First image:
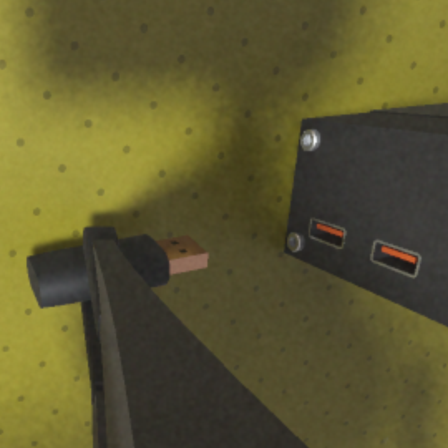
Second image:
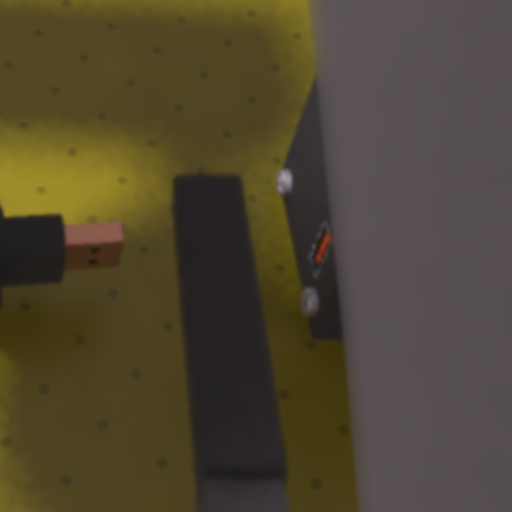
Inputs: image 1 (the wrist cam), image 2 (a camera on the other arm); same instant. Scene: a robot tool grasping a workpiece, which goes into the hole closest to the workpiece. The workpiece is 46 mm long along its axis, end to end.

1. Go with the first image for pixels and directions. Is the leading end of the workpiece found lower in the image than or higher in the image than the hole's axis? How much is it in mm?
0.7 mm higher
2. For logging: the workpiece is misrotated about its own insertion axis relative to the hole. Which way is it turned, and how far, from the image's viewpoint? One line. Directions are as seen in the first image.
clockwise 7 degrees
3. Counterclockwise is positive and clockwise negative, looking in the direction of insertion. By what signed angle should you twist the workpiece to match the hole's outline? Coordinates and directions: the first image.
+7°
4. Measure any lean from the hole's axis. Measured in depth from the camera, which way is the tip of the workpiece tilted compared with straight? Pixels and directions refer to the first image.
Toward the camera
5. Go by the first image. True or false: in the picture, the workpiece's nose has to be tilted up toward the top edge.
False
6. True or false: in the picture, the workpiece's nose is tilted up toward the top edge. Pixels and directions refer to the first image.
True
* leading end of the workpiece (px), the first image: [197, 250]
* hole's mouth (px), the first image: [326, 233]
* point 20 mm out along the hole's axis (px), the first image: [267, 242]
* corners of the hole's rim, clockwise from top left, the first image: [312, 219], [344, 230], [341, 247], [309, 235]
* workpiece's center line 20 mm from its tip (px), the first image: [128, 263]
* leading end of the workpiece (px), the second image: [120, 244]
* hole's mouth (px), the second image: [320, 249]
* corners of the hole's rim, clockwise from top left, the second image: [325, 222], [330, 242], [315, 276], [311, 256]
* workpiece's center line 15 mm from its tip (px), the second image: [47, 249]
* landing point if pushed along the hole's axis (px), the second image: [319, 246]
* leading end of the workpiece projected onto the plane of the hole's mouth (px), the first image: [326, 230]
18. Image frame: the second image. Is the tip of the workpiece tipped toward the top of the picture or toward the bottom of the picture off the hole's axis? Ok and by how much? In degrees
4 degrees up
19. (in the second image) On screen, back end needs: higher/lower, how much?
Higher, 4°
